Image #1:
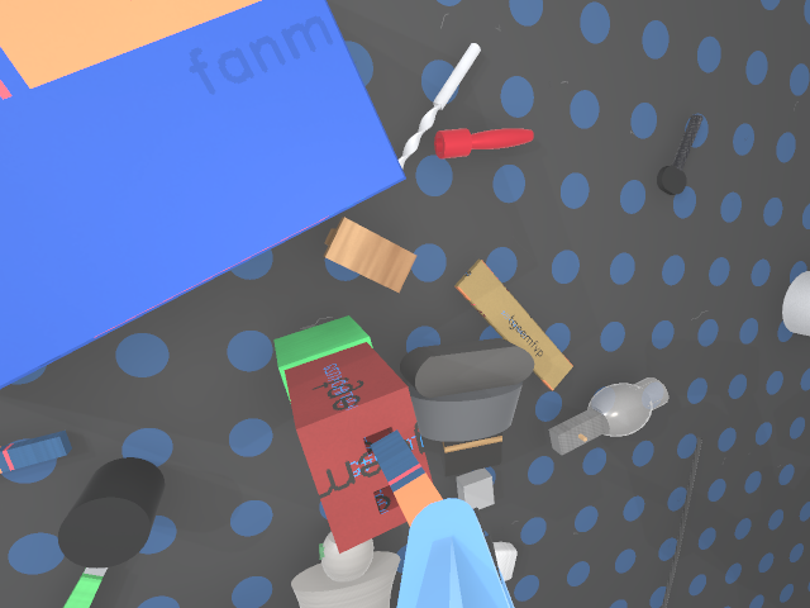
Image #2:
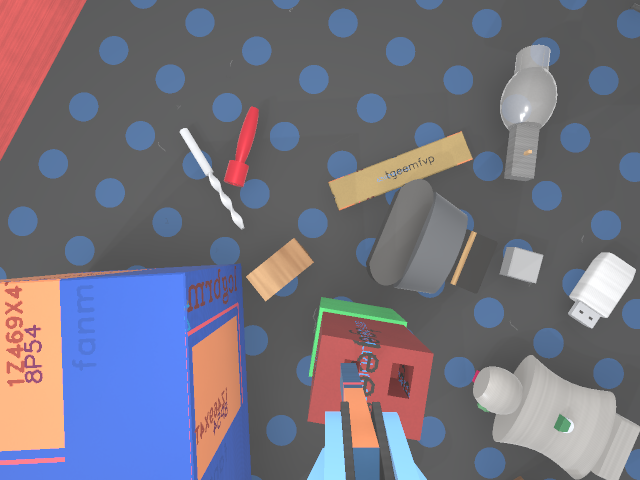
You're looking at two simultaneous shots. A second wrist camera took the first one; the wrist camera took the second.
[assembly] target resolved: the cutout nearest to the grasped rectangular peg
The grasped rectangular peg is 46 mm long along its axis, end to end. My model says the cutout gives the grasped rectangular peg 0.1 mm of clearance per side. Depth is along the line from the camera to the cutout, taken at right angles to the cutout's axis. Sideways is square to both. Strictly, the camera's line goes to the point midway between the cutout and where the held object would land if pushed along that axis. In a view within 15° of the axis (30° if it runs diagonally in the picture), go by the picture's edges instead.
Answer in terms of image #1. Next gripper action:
Roll the grasped rectangular peg 9° clockwise, as seen from its tail end. Shift the grasped rectangular peg 1 mm left and 1 mm away from the camera. Then guide it straight in.
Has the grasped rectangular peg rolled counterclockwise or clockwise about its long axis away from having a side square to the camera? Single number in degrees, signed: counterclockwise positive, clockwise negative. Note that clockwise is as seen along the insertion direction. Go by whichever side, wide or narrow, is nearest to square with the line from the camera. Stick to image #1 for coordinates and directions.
-3
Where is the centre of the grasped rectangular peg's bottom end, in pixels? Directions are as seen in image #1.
(387, 445)
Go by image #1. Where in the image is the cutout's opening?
(380, 441)
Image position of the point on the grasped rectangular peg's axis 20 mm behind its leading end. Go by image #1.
(415, 493)
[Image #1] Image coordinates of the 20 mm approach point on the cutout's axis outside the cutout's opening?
(405, 485)
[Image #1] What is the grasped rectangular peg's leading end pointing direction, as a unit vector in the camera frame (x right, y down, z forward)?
[-0.33, -0.19, 0.92]
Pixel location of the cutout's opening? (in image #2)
(350, 372)
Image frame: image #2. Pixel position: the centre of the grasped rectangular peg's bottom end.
(347, 375)
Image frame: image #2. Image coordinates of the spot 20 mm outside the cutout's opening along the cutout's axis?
(356, 398)
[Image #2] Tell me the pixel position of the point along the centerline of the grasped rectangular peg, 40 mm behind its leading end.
(362, 449)
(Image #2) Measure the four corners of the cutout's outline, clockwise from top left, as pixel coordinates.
(345, 359), (360, 361), (356, 385), (341, 382)
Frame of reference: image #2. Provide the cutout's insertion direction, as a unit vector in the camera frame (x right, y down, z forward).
[0.01, 0.03, 1.00]
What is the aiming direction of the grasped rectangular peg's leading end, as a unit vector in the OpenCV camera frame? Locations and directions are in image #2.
[0.00, 0.02, 1.00]
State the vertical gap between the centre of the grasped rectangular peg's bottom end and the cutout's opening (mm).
5 mm
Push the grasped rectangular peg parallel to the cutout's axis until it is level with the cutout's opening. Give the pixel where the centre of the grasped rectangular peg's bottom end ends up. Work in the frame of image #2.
(346, 369)
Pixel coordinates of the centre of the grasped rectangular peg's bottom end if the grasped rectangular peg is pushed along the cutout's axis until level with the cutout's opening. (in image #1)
(381, 435)
